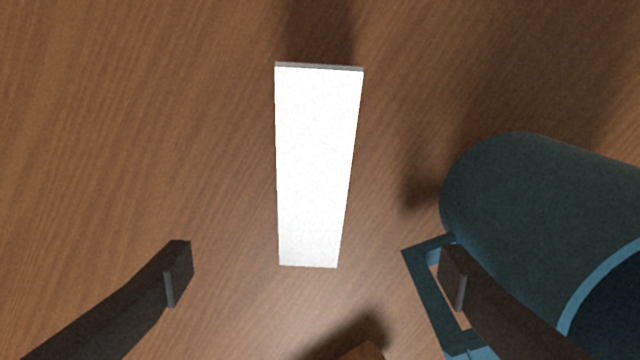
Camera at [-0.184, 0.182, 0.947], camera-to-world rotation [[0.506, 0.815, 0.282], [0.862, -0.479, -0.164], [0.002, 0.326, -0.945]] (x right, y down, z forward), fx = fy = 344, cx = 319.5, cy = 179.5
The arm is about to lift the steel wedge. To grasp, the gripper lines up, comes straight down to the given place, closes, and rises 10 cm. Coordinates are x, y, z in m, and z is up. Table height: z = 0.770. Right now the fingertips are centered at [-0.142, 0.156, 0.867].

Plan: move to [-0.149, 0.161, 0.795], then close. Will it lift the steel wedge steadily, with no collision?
Yes
